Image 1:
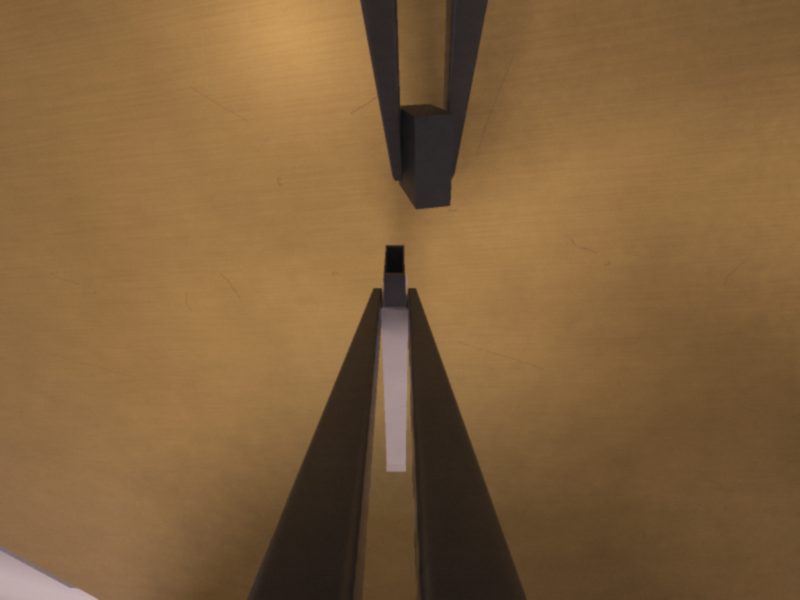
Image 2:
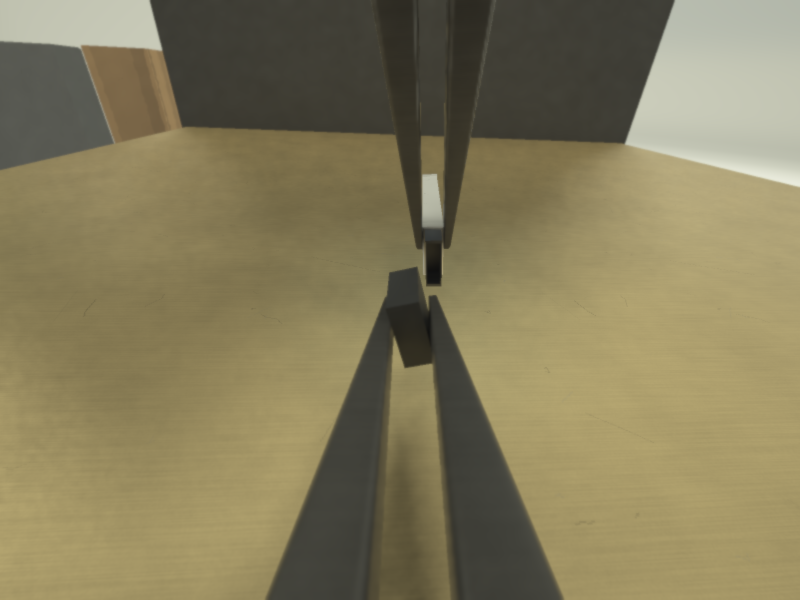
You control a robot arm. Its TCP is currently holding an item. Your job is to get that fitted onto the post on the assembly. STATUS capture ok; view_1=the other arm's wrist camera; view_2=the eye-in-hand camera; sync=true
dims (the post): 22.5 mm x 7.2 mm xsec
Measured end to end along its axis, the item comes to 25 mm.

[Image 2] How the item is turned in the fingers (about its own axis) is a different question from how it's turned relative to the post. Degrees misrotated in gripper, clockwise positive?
-11°
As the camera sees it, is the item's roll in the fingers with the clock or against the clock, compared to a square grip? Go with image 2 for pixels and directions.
against the clock
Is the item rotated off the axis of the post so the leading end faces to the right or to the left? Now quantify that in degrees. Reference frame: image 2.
Left, 2°
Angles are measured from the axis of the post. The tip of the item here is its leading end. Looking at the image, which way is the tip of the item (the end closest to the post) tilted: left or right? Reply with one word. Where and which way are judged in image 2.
left
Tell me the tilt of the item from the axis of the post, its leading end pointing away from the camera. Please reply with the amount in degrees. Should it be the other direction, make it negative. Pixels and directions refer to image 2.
0
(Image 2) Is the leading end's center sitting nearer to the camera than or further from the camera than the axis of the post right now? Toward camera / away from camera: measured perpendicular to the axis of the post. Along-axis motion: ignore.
Further
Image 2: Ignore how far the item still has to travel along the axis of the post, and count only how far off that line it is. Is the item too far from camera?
Yes
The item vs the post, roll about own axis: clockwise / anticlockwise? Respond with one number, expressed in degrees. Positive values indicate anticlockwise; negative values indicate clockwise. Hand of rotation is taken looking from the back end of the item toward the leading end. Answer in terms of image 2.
11
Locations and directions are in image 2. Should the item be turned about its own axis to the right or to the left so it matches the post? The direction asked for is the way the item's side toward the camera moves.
Right
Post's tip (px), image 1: [394, 258]
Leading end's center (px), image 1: [422, 194]
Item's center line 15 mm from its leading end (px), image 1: [422, 146]
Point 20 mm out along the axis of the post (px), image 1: [394, 205]
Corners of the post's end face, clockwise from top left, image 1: [385, 245], [404, 245], [404, 274], [383, 274]
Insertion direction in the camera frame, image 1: [0.00, 0.82, 0.57]
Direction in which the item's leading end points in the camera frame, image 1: [0.03, 0.82, 0.57]
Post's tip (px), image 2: [433, 264]
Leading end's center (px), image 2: [411, 297]
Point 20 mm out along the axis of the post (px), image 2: [434, 286]
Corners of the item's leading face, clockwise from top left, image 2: [389, 272], [417, 266], [431, 321], [405, 326]
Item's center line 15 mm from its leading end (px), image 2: [411, 319]
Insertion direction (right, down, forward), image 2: [0.06, -0.53, 0.85]
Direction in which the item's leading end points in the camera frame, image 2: [0.02, -0.53, 0.85]
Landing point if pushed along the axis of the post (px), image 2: [412, 272]
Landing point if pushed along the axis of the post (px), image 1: [420, 254]
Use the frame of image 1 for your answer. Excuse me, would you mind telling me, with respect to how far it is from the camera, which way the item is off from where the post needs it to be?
Too far from the camera
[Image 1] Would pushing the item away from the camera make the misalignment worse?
Yes
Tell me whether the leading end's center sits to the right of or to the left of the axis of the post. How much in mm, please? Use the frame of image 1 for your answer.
Right, 9.4 mm
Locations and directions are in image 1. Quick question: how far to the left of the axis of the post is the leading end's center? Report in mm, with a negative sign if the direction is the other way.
-9.4
